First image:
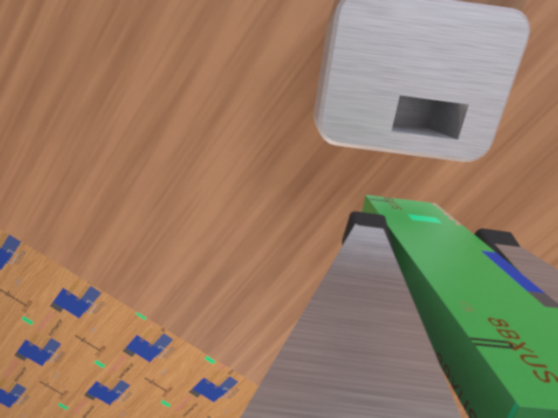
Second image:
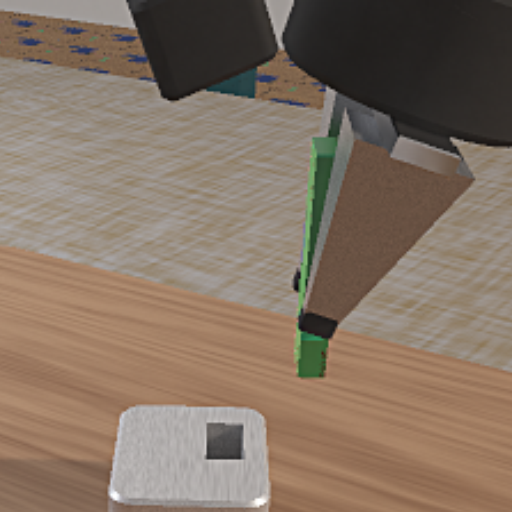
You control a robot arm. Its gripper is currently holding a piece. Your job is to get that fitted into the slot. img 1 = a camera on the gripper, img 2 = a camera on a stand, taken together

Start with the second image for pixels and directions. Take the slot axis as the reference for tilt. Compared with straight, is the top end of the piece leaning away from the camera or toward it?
Away
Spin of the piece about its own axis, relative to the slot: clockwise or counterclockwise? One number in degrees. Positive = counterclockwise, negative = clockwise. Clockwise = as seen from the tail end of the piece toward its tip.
0
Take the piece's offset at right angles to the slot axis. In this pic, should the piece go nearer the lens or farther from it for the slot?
Farther
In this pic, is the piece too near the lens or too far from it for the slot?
Too near
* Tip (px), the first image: [397, 212]
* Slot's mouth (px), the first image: [429, 118]
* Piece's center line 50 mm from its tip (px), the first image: [491, 321]
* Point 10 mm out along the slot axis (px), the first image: [439, 121]
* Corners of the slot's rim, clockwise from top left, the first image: [399, 95], [469, 104], [458, 140], [391, 131]
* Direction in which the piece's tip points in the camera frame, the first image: [-0.01, -0.37, 0.93]
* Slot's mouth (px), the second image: [225, 440]
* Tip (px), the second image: [308, 364]
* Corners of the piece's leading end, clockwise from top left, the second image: [294, 351], [319, 352], [324, 378], [297, 377]
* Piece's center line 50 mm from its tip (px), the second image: [322, 214]
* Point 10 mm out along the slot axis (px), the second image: [226, 416]
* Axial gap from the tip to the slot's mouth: 39.9 mm
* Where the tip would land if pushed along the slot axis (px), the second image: [299, 467]
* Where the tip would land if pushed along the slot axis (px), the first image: [370, 177]
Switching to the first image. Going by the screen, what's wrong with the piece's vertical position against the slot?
It's low
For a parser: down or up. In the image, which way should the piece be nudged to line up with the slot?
up
